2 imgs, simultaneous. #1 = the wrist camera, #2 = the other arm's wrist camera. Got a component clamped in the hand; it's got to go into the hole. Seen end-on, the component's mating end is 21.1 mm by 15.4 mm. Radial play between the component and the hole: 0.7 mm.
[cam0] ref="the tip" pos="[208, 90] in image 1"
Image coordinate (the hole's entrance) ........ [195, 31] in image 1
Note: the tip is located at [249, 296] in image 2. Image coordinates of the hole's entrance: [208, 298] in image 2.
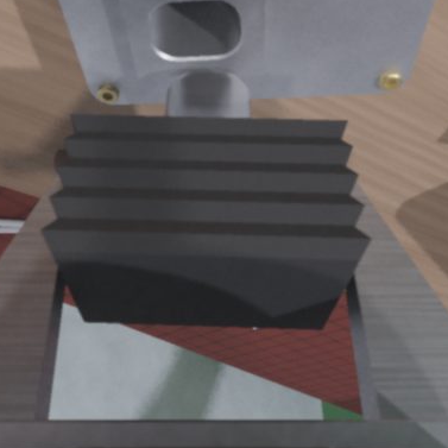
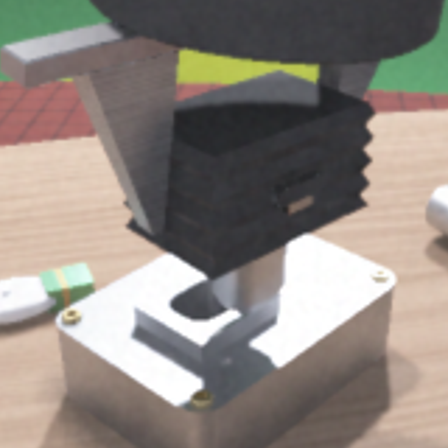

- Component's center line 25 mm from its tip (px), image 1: [206, 166]
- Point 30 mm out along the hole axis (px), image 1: [191, 121]
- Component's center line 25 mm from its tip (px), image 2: [249, 218]
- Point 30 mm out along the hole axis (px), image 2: [206, 208]
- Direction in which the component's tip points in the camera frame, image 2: [-0.02, 0.83, 0.56]
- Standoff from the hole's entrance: 6.1 mm
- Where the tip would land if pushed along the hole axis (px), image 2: [249, 314]
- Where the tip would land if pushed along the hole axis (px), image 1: [208, 74]
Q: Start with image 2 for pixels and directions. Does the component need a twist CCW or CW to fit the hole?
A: It needs a 5° twist CCW.
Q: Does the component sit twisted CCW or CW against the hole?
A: It sits twisted 5° CW.
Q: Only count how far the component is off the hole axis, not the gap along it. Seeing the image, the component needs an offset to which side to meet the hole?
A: The left
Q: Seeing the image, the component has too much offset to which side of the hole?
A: The right
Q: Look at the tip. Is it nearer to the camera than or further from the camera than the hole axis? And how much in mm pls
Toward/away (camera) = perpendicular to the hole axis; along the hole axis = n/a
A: 8.0 mm nearer
